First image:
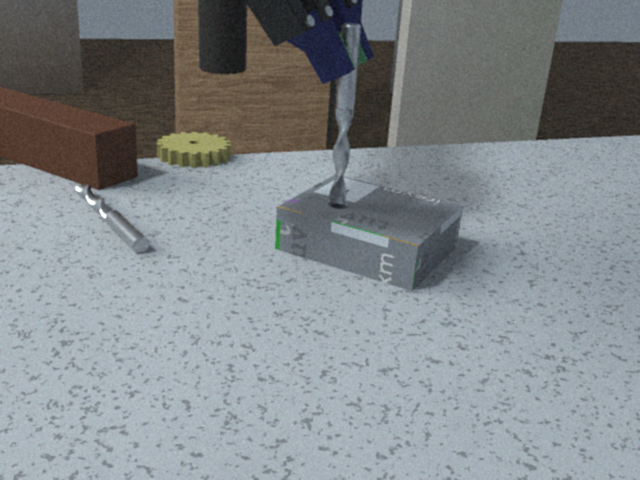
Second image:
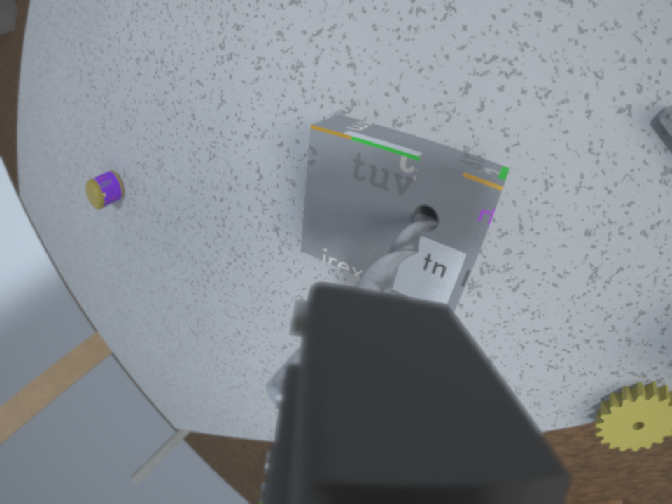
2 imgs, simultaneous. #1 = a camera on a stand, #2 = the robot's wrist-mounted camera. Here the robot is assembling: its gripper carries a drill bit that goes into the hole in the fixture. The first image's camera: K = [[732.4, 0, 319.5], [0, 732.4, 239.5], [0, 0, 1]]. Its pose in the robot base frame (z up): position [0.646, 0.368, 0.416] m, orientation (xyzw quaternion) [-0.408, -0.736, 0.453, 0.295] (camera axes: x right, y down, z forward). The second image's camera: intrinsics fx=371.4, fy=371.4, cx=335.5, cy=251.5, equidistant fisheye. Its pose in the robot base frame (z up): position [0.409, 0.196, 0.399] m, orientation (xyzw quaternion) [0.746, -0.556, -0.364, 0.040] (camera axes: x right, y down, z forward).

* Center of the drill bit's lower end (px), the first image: (337, 201)
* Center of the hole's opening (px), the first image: (339, 204)
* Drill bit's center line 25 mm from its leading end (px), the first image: (341, 153)
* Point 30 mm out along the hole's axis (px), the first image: (344, 146)
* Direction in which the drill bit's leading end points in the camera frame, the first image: [-0.06, 0.91, 0.42]
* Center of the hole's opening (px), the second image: (424, 218)
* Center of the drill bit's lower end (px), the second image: (426, 219)
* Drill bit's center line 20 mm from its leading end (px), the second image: (406, 245)
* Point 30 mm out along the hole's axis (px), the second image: (392, 258)
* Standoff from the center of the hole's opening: 1.4 mm
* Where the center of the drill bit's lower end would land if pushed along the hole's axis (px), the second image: (427, 218)
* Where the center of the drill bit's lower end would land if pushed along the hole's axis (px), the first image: (337, 204)
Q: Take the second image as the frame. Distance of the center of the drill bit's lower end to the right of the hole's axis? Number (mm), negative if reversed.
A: 1.1
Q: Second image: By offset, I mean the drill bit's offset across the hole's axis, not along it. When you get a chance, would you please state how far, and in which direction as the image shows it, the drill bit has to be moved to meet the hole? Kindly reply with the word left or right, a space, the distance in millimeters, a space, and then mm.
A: left 1.1 mm
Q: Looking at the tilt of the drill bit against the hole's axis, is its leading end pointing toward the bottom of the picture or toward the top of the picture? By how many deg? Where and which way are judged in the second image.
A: 0 degrees
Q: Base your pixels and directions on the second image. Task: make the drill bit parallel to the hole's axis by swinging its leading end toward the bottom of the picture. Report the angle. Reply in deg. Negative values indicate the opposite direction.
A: 0
